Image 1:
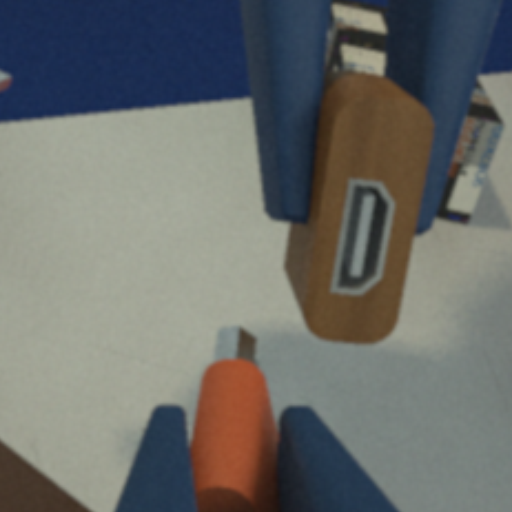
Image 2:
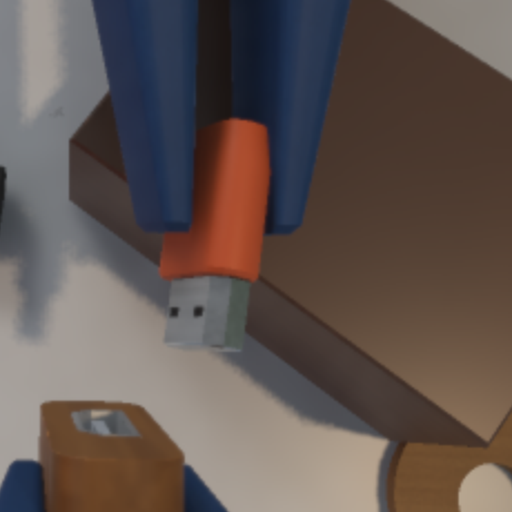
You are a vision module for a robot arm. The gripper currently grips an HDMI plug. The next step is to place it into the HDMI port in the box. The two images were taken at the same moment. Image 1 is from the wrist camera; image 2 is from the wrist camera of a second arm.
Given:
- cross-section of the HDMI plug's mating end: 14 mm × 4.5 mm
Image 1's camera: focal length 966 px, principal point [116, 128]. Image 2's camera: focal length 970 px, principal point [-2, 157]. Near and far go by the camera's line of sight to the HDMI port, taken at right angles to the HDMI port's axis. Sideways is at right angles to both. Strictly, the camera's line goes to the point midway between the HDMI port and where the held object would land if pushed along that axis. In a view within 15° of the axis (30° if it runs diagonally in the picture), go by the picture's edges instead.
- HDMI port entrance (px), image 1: [363, 238]
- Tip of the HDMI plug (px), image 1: [246, 371]
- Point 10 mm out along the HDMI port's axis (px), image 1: [383, 268]
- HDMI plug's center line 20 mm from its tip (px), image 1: [236, 480]
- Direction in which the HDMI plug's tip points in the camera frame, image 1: [0.18, -0.37, 0.91]
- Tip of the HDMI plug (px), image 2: [196, 348]
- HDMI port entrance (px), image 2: [102, 422]
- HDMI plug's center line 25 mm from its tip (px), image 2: [220, 163]
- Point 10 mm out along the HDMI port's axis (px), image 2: [103, 331]
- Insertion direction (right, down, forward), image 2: [-0.02, 1.00, -0.09]
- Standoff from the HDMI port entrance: 7 mm
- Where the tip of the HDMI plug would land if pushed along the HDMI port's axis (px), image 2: [196, 401]
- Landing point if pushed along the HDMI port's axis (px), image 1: [240, 346]

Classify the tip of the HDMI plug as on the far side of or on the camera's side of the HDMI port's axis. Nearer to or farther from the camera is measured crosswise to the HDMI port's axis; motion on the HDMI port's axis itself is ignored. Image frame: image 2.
Far side

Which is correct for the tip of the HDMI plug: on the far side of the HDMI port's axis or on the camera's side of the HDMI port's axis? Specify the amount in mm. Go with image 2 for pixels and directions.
Far side, 19 mm

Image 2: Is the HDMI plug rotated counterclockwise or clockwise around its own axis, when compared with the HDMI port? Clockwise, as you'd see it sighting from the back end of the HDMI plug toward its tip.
Counterclockwise

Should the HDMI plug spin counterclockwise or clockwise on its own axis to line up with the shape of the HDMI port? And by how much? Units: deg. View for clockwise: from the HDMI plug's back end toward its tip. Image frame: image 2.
Clockwise, 19 degrees

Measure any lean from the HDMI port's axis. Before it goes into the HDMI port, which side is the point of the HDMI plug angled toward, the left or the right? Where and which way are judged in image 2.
It's angled toward the left.

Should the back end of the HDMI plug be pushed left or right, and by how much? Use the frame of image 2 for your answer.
Left, 7°

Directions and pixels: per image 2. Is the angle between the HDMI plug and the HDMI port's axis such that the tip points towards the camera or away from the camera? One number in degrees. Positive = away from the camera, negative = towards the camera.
-10

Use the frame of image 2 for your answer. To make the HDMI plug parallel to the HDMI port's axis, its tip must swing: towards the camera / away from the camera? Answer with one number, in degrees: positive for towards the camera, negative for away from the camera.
-10

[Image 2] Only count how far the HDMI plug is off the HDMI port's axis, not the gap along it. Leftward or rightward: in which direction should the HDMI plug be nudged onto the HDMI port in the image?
Leftward

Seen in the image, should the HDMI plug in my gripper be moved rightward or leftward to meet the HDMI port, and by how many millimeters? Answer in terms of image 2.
Leftward, 11 mm

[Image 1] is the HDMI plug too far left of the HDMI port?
yes
